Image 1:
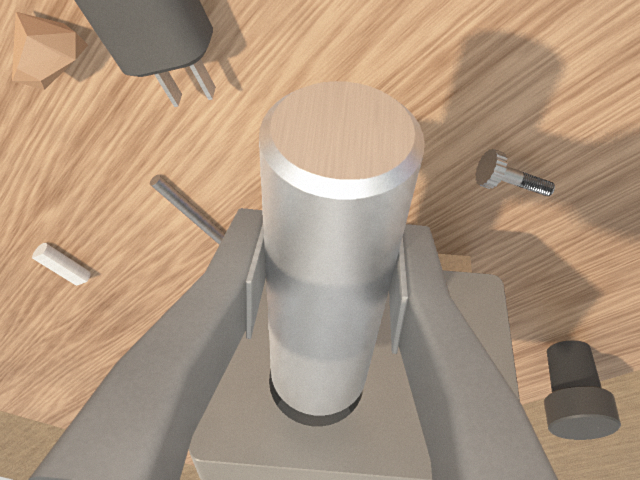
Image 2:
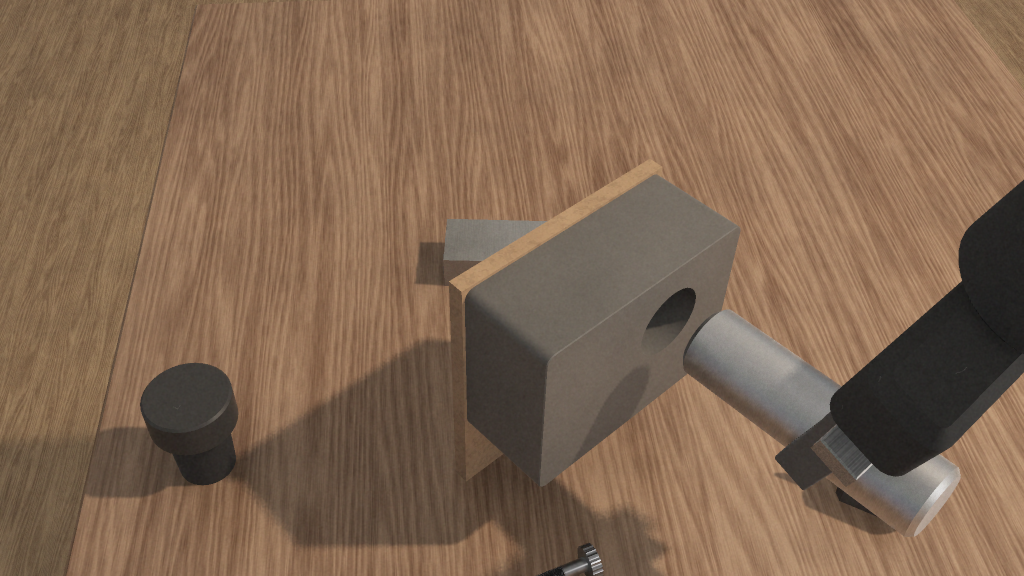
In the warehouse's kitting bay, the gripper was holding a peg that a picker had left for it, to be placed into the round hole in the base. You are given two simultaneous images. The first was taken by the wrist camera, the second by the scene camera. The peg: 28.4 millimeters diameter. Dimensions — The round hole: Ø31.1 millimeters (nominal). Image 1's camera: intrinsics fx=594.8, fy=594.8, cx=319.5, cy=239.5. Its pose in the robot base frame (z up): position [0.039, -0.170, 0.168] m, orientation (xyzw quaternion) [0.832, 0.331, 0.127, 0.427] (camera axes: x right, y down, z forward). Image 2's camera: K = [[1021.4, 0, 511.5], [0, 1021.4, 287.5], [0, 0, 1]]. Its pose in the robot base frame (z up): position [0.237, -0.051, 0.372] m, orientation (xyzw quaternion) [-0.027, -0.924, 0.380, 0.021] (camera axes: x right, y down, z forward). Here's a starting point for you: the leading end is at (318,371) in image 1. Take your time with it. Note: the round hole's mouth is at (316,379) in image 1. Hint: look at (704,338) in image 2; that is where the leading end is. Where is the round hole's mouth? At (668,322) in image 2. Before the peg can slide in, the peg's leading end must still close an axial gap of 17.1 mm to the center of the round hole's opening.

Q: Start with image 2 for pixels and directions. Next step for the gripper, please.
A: Shift the peg 2.9 mm toward the bottom of the picture and 4.1 mm to the far side. Then slide it straight in.
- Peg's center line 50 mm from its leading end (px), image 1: (327,279)
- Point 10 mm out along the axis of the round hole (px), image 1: (318,366)
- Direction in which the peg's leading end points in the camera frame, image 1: [-0.04, 0.60, 0.80]
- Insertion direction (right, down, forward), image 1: [-0.04, 0.60, 0.80]
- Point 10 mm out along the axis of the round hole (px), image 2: (688,336)
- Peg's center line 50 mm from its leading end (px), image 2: (816,419)
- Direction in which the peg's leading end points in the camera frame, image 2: [-0.68, -0.53, 0.51]
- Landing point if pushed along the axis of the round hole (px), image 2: (670,313)
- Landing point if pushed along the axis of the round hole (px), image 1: (316,394)
